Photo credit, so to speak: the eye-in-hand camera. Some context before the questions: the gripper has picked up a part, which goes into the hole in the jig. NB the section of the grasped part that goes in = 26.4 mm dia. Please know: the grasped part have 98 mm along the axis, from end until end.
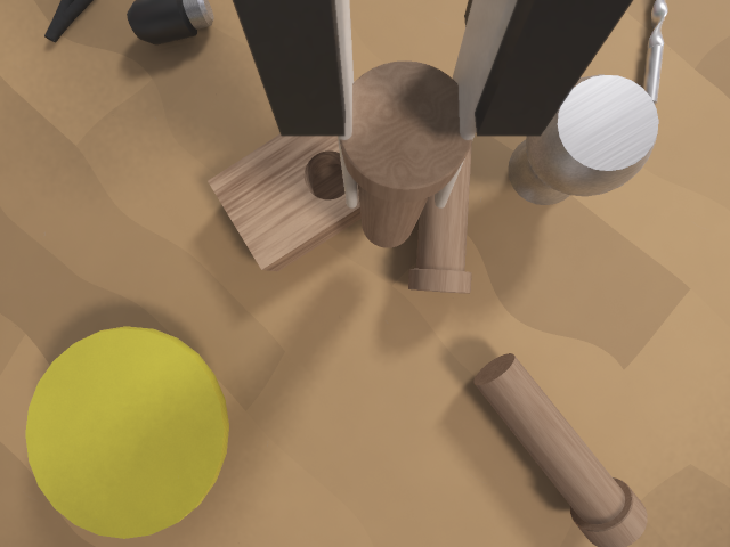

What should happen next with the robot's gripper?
Tilt the part's rear end 3 degrees left and 5 degrees down in the image, pivoting on its tip. Shift the part 31.4 mm left and 26.6 mm up in the image. Then push it straight in.
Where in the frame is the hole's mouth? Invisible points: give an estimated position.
x=328, y=175
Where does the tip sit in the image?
x=387, y=222
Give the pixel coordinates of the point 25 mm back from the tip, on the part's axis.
x=390, y=208
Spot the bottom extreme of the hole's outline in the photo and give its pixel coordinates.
x=328, y=199
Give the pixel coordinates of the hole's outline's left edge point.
x=304, y=175
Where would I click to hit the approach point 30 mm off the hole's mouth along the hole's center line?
x=317, y=155
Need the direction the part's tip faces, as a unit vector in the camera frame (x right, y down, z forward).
[0.00, 0.13, 0.99]
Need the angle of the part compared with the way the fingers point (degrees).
10
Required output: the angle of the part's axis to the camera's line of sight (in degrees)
15
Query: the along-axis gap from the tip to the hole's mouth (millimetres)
5.5
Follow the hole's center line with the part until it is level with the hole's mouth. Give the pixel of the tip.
x=387, y=224
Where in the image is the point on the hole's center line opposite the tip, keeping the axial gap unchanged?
x=326, y=172
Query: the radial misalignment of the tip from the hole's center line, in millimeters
41.1
